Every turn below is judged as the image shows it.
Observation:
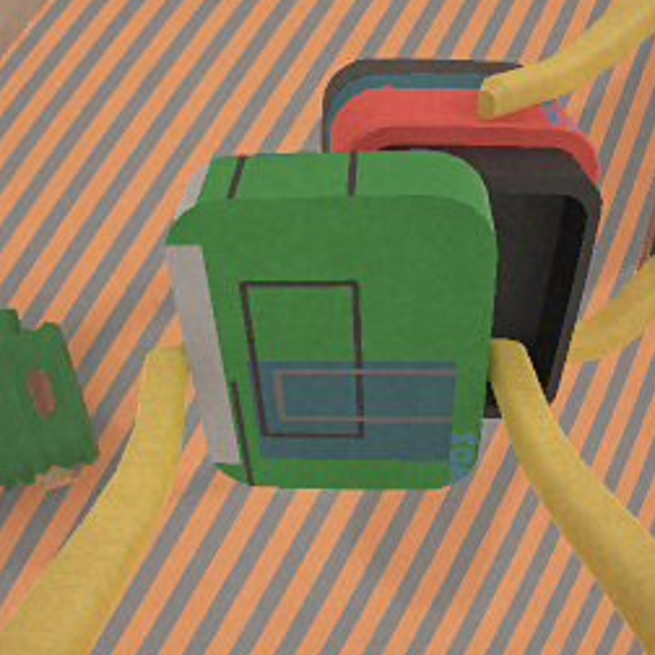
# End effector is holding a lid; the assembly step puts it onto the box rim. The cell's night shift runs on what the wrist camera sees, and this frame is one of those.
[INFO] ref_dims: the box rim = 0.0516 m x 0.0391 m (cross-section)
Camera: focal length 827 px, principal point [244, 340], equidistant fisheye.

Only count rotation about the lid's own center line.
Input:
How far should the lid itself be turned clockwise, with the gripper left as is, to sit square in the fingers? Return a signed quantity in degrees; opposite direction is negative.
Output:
+5
